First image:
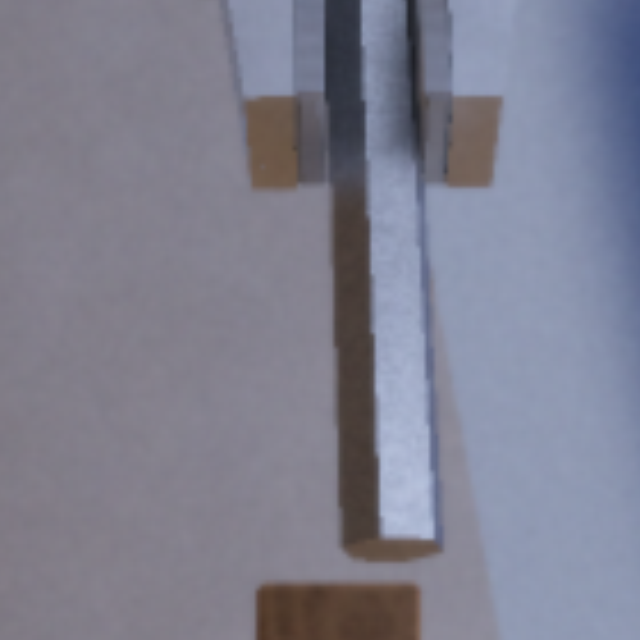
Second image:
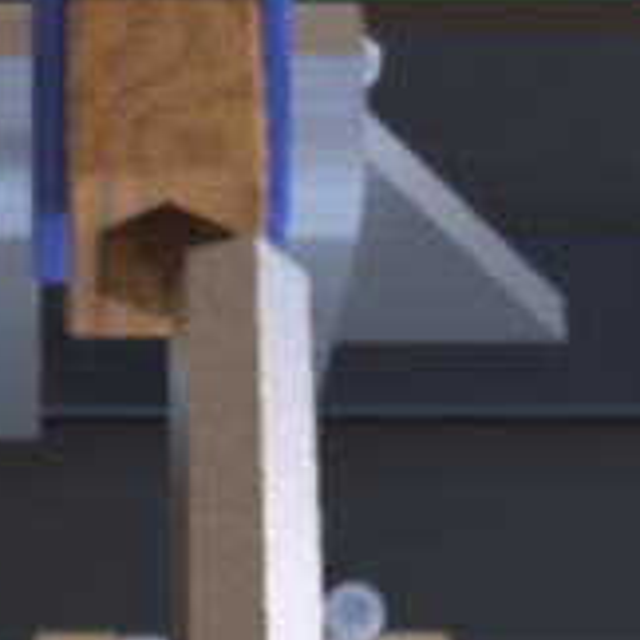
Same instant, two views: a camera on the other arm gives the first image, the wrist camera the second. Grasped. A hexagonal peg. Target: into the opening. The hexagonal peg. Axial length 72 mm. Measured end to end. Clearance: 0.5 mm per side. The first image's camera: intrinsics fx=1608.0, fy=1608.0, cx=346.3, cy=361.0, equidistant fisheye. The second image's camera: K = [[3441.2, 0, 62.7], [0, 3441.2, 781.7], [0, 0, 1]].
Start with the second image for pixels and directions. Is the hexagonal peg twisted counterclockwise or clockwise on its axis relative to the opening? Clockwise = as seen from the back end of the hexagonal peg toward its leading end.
Clockwise
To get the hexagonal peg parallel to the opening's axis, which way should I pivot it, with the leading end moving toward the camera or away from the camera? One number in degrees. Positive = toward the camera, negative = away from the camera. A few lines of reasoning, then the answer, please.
If it were straight, the hexagonal peg would be seen about 43° from end-on
It's seen about 38° from end-on
Its back end leans 43 - 38 = 5° toward the camera, so its leading end points away from the camera
Final answer: +5
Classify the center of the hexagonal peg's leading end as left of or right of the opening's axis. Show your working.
Leading end at [237, 289], opening at [165, 261]
Gap along the axis ≈ 3.5 mm
Pushed straight in, it lands at [235, 247]
Its miss has a component of 71.0 px right
Scale that way ≈ 17.35 px/mm
Offset = 71.0 / 17.35 = 4.1 mm
Final answer: Right
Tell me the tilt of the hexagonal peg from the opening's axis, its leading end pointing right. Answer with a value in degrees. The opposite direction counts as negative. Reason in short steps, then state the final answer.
Leading end at [237, 289]
20 mm back along its center line: [242, 526]
If it were straight, that would be at [249, 548]
The difference has a component of 6.3 px left
At about 18.86 px/mm, that's 6.3 / 18.86 = 0.3 mm
Its back end leans asin(0.3 / 20) = 1° that way, so its leading end points right
Final answer: +1
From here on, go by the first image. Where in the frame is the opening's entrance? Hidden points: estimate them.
[338, 595]
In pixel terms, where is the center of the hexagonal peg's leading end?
[392, 549]
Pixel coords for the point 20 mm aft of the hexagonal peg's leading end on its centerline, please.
[382, 303]
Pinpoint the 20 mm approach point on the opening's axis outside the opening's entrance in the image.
[337, 334]
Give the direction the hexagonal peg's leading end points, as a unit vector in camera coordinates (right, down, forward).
[0.03, 0.93, -0.37]
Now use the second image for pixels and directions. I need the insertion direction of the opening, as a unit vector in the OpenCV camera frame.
[0.00, -0.78, 0.63]
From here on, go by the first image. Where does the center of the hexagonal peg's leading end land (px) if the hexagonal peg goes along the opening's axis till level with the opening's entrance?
[393, 596]
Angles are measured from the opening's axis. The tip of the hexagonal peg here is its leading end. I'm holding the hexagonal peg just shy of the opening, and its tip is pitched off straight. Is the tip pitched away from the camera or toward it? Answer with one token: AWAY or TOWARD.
TOWARD
